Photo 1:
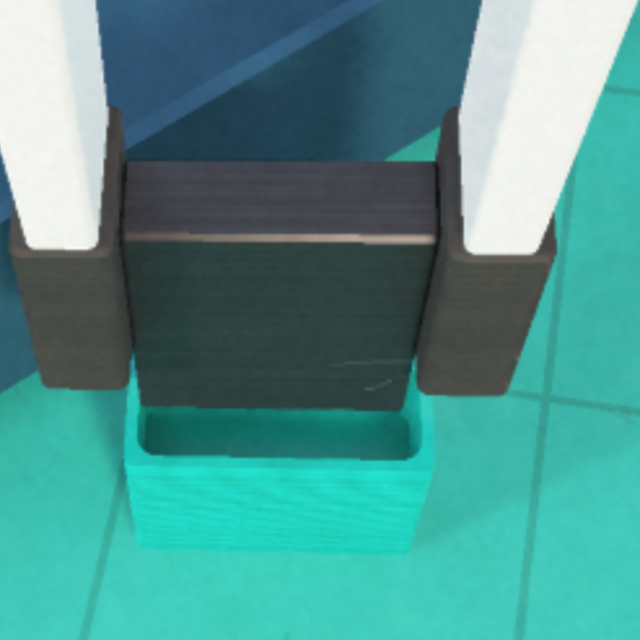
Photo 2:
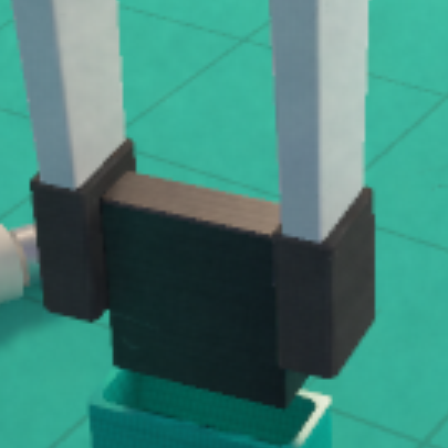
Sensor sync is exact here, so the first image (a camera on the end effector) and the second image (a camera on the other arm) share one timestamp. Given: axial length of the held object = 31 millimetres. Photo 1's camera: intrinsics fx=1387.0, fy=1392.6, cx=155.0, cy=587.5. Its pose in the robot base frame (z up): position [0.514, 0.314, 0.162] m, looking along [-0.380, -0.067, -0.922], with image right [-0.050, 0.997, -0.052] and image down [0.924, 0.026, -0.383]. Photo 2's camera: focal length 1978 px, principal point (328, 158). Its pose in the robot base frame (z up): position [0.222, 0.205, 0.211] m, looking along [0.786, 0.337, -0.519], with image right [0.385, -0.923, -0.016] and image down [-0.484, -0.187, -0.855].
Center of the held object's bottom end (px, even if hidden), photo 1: (271, 375)
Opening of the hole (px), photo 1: (278, 409)
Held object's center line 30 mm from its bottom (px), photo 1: (279, 202)
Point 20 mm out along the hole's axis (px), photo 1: (284, 310)
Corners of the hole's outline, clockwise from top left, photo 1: (141, 361), (420, 365), (422, 461), (135, 455)
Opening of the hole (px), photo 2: (208, 399)
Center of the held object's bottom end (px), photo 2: (210, 373)
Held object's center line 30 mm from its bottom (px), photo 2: (201, 206)
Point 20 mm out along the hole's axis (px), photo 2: (202, 293)
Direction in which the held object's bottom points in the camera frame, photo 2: [0.01, 0.86, 0.52]
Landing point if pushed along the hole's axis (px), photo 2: (212, 404)
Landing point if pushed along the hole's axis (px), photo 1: (270, 403)
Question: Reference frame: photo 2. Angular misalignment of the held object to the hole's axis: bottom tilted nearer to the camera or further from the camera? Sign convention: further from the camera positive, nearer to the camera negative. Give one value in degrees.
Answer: 0
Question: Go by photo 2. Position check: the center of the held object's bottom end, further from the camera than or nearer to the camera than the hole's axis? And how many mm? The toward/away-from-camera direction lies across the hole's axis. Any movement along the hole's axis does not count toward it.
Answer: Nearer, 1.2 mm
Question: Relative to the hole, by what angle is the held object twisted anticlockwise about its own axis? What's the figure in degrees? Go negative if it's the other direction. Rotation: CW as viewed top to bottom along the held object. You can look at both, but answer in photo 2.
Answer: 0
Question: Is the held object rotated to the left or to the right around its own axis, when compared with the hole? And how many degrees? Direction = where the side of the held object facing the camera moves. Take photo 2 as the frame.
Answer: 0°
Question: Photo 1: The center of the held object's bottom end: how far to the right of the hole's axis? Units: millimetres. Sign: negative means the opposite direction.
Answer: -1.1
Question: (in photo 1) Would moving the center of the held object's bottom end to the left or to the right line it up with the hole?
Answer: Right
